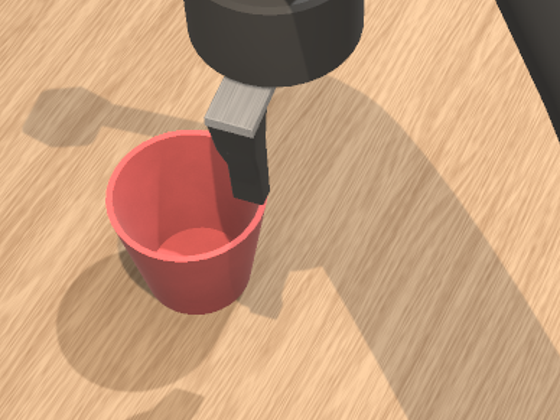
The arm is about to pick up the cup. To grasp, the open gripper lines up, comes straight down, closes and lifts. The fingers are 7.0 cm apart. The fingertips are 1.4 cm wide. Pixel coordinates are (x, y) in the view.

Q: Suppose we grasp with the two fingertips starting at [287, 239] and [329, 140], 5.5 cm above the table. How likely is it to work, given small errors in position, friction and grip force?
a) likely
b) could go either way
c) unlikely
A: c
